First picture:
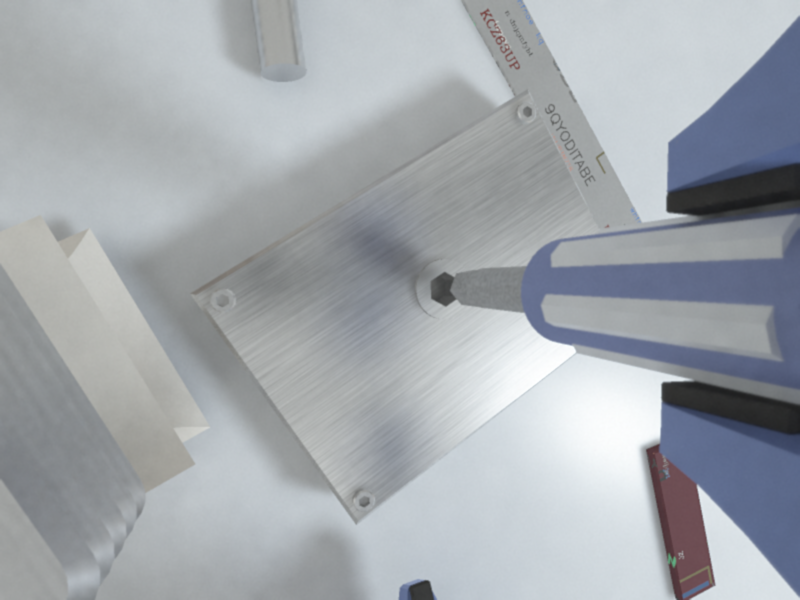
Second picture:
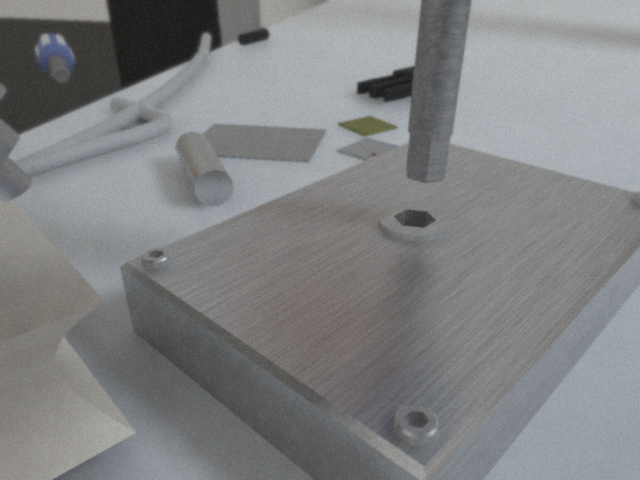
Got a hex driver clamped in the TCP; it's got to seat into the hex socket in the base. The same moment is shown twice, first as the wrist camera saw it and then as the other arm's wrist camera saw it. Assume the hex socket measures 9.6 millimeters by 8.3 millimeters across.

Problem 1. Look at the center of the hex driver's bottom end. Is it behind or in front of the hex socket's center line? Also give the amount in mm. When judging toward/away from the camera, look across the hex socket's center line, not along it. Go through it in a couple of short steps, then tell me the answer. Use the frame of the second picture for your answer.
The second picture: tip at (424, 176), hex socket at (414, 218)
The first picture: tip at (466, 287), hex socket at (445, 289)
Let g be the gap along the axis, d the offset away from the second picture's camera, and s the offset to the right in the second picture
s ≈ 1.4 mm
In the second picture it looks 9.3 mm out along the axis: 0.89 g + 0.45 d = 9.3
In the first picture it looks -0.9 mm across the axis (down is positive): -0.94 d + 0.35 s = -0.9
Solving: g = 9.7 mm, d = 1.5 mm
So: behind, 1.5 mm
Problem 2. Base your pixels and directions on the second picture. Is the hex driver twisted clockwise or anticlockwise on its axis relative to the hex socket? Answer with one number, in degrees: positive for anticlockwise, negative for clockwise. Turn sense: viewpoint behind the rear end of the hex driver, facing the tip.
-22
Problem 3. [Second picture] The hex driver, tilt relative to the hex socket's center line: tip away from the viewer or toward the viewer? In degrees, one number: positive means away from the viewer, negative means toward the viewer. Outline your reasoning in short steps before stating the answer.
Tip at (424, 176)
30 mm back along its center line: (442, 31)
If it were straight, that would be at (437, 32)
The difference has a component of 0.5 px away from the viewer
At about 0.85 px/mm, that's 0.5 / 0.85 = 0.6 mm
Its rear end leans asin(0.6 / 30) = 1° that way, so its tip points toward the viewer
So: -1
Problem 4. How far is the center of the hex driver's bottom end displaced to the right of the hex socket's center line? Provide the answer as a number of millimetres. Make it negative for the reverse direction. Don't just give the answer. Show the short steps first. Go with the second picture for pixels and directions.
Tip at (424, 176), hex socket at (414, 218)
Gap along the axis ≈ 9.7 mm
Pushed straight in, it lands at (421, 215)
Its miss has a component of 6.2 px to the right
Scale that way ≈ 4.48 px/mm
Offset = 6.2 / 4.48 = 1.4 mm
So: 1.4
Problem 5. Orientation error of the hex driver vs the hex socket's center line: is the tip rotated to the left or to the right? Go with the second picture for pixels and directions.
left
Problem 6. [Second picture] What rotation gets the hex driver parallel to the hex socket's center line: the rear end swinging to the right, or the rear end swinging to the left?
left
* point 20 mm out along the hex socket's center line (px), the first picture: (476, 291)
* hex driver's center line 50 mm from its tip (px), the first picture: (609, 292)
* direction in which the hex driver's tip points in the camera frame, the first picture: [-0.30, -0.04, 0.95]
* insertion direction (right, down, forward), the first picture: [-0.27, -0.04, 0.96]
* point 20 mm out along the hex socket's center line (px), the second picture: (421, 132)
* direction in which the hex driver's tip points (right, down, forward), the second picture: [-0.02, 0.88, 0.47]
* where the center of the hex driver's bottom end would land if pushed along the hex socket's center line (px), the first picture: (451, 286)
